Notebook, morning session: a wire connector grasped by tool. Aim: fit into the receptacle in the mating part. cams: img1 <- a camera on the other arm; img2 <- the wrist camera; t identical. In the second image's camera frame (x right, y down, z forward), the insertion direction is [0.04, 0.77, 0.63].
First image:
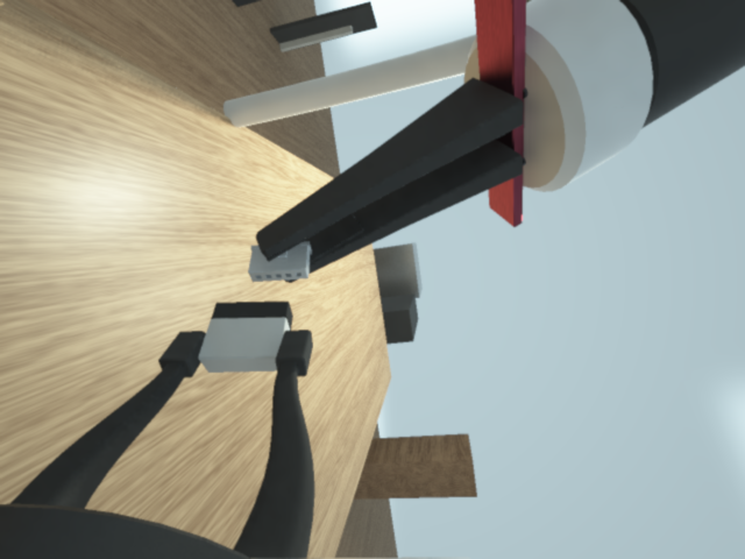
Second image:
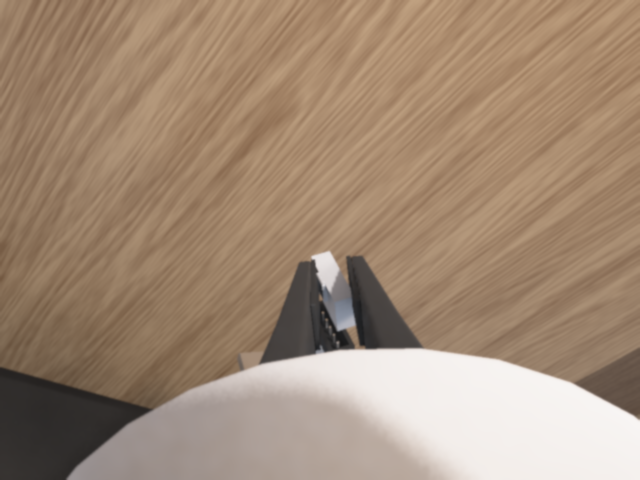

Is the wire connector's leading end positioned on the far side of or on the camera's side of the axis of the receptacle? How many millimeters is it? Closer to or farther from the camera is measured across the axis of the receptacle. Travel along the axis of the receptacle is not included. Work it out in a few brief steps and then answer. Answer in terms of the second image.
The second image: leading end at [335, 305], receptacle at [330, 324]
The first image: leading end at [278, 275], receptacle at [255, 309]
Let g be the gap along the axis, d the offset away from the second image's camera, and s the offset to the right in the second image
s ≈ 2.1 mm
In the second image it looks 6.8 mm out along the axis: 0.65 g + 0.76 d - 0.01 s = 6.8
In the first image it looks 15.7 mm out along the axis: 0.82 g - 0.38 d - 0.43 s = 15.7
Solving: g = 17.5 mm, d = -6.0 mm
=> Camera's side, 6.0 mm
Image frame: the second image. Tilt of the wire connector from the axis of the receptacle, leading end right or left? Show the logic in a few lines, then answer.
Leading end at [335, 305]
10 mm back along its center line: [333, 286]
If it were straight, that would be at [334, 286]
The difference has a component of 1.8 px left
At about 2.79 px/mm, that's 1.8 / 2.79 = 0.6 mm
Its back end leans asin(0.6 / 10) = 3° that way, so its leading end points right
=> Right
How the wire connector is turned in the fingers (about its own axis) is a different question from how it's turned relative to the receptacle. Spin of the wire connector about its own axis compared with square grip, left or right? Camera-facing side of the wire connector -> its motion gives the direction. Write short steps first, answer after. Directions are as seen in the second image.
Across its leading end, its midline runs from [326, 308] to [343, 303]
Square in the fingers, that would run from [326, 306] to [344, 305]
So it's rolled about 15° right
=> Right
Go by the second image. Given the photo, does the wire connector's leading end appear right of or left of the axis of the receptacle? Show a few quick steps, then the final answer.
Leading end at [335, 305], receptacle at [330, 324]
Gap along the axis ≈ 17.5 mm
Pushed straight in, it lands at [335, 336]
Its miss has a component of 5.2 px right
Scale that way ≈ 2.51 px/mm
Offset = 5.2 / 2.51 = 2.1 mm
=> Right
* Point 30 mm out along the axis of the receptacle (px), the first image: [268, 255]
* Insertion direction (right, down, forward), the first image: [0.02, 0.75, -0.66]
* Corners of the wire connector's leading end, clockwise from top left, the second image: [316, 287], [332, 282], [355, 325], [337, 331]
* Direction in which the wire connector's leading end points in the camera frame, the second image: [0.10, 0.78, 0.62]
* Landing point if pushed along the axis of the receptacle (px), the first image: [272, 309]
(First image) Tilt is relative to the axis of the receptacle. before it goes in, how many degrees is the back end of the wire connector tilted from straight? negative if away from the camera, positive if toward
+2°
